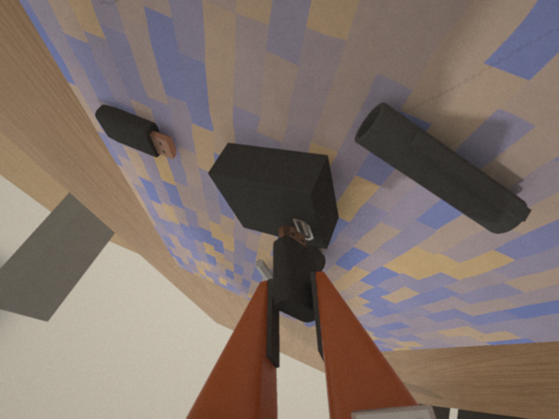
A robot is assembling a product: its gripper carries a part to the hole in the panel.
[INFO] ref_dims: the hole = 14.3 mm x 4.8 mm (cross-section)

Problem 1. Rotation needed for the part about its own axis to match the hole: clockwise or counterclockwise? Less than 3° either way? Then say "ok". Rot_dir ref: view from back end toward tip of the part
clockwise
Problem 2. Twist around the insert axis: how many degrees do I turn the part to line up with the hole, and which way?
33.4°, clockwise
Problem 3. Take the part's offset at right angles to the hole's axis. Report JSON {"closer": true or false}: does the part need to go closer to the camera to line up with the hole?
{"closer": true}
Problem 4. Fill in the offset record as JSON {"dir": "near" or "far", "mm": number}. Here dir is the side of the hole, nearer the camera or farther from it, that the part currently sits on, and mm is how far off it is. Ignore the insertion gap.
{"dir": "far", "mm": 2.8}
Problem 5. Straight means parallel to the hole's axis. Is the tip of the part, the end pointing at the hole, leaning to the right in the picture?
No
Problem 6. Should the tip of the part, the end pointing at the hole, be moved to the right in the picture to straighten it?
Yes
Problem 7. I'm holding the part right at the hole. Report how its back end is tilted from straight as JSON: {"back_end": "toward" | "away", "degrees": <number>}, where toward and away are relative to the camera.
{"back_end": "toward", "degrees": 20.7}
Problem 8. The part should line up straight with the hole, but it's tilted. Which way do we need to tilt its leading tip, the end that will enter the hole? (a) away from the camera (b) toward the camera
b
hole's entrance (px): (304, 230)
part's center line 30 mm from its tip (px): (297, 293)
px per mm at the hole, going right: 2.3
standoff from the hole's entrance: 1.8 mm
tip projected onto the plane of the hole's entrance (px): (295, 229)
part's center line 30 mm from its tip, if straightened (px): (265, 295)
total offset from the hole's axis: 4.6 mm
